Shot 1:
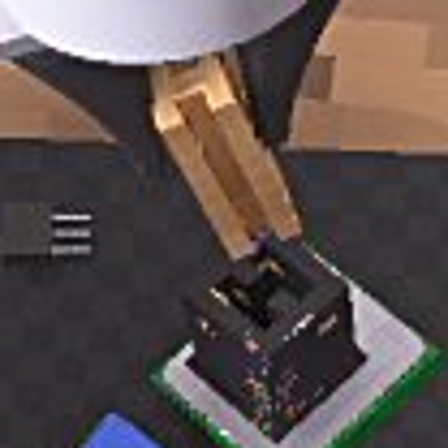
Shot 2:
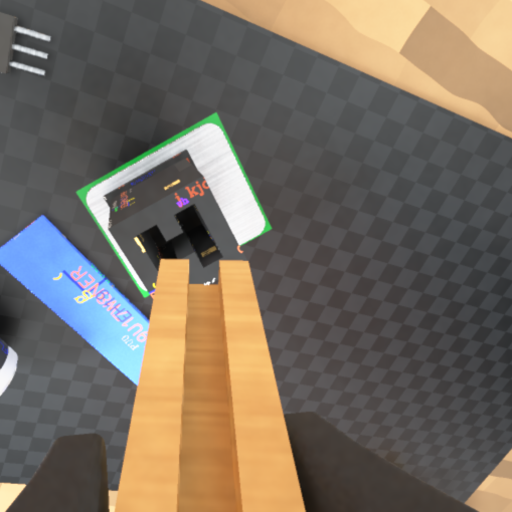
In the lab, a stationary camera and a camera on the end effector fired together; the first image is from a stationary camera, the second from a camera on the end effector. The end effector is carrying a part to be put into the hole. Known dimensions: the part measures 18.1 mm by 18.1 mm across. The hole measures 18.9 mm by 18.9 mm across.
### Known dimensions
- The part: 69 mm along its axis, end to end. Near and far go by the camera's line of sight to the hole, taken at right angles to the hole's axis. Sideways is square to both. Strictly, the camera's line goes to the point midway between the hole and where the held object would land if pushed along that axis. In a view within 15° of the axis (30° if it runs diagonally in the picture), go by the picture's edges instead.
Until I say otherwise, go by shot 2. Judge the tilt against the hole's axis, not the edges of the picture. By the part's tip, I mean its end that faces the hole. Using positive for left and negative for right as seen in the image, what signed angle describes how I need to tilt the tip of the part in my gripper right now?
11.5°
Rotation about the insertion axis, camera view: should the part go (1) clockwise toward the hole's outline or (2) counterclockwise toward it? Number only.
2
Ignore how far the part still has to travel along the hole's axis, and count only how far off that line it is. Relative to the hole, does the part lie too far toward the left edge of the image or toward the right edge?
It lies too far toward the right edge.
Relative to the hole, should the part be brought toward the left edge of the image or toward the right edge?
It should be brought toward the left edge.
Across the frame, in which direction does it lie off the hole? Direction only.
right
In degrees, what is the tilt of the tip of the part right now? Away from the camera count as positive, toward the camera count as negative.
-1.8°
